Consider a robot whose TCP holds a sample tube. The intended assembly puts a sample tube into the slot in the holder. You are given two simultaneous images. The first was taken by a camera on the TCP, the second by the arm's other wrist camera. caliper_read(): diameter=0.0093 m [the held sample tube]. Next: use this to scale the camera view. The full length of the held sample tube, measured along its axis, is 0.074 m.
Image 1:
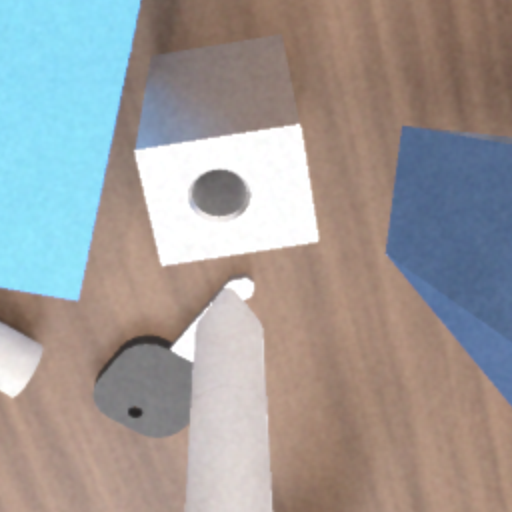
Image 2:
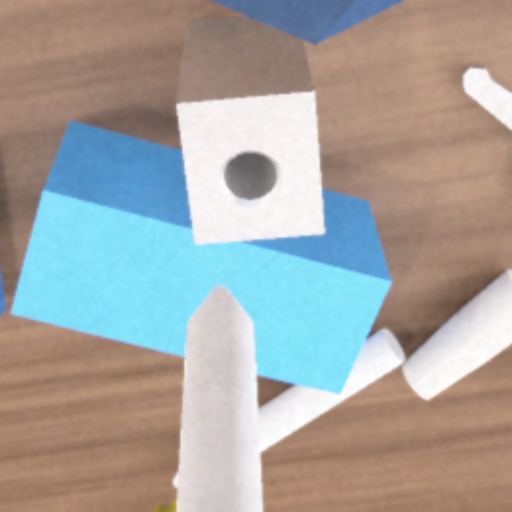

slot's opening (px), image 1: (219, 195)
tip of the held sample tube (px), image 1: (228, 293)
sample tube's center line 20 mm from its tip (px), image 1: (228, 398)
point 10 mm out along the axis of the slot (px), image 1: (219, 227)
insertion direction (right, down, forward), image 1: [-0.02, -0.37, 0.93]
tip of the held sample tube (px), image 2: (220, 291)
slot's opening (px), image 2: (250, 178)
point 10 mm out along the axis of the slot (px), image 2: (251, 208)
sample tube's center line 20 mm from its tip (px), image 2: (220, 394)
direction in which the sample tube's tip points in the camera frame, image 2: [0.00, -0.37, 0.93]
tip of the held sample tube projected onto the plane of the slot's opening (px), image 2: (221, 172)
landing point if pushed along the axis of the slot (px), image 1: (225, 170)
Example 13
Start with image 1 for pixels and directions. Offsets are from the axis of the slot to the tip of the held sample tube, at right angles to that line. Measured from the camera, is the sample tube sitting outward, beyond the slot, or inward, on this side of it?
Inward
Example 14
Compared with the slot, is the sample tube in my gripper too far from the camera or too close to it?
It's too close to the camera.
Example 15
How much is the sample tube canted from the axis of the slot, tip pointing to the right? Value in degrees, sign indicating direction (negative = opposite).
1
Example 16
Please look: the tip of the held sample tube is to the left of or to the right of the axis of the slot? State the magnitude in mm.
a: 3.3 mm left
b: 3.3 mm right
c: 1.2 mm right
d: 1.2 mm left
c
